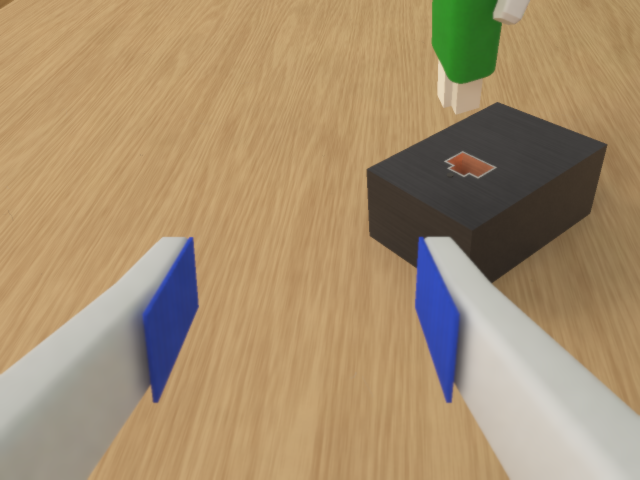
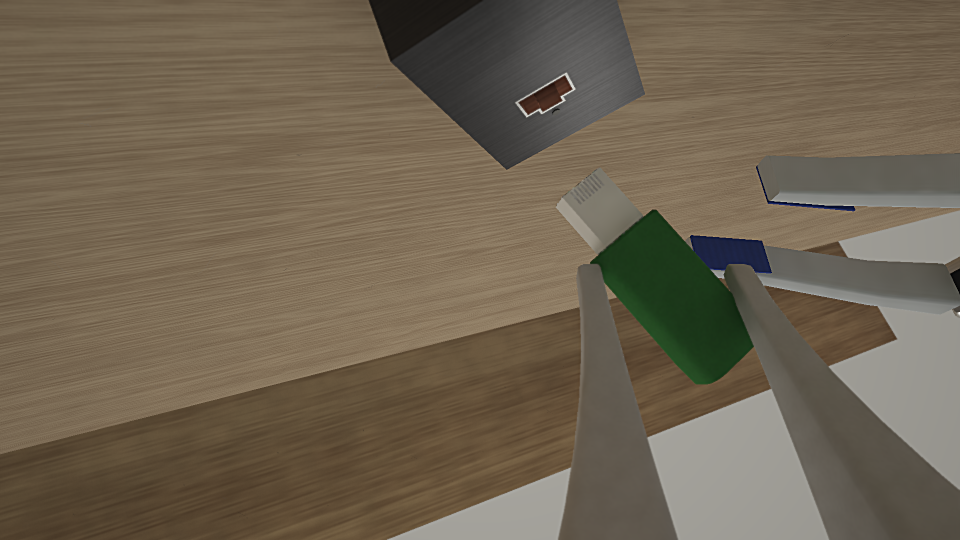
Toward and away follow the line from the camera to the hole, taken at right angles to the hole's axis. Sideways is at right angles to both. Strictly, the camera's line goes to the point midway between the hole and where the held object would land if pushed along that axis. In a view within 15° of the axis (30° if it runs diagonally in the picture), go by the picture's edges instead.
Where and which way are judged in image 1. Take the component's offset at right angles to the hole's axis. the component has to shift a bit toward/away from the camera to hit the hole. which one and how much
away, 1 mm
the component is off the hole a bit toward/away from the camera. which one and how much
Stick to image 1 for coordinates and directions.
toward, 1 mm
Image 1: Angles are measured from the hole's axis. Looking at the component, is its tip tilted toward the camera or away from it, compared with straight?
away
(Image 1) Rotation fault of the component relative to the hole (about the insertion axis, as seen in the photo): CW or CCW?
CW
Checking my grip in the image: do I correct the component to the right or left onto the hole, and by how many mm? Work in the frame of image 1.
Right, 4 mm
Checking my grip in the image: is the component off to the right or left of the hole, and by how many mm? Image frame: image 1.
Left, 4 mm
